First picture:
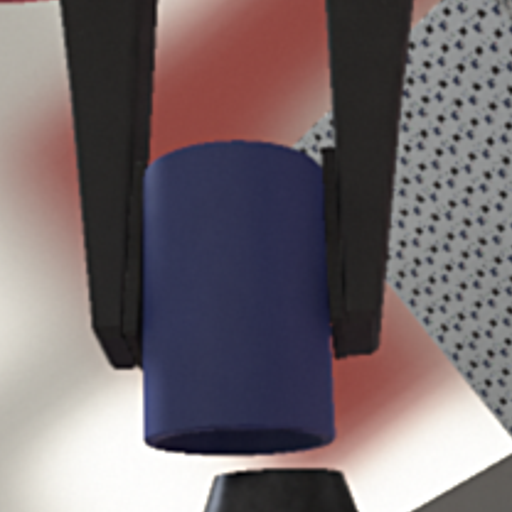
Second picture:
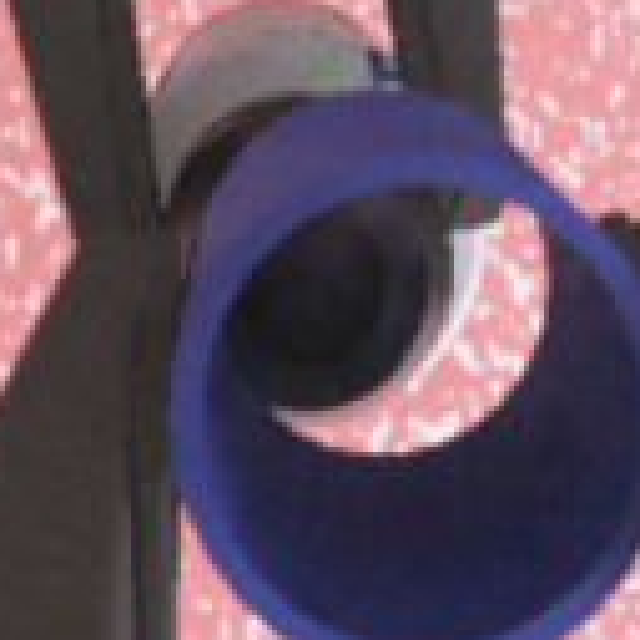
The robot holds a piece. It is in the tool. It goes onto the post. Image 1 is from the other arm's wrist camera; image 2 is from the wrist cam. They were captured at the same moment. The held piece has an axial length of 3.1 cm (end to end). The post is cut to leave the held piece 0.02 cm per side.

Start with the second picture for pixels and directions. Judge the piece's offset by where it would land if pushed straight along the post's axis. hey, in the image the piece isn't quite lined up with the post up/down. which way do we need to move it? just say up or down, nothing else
down

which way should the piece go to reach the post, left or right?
left

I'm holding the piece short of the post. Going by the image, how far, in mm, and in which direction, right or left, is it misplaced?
4.0 mm, right
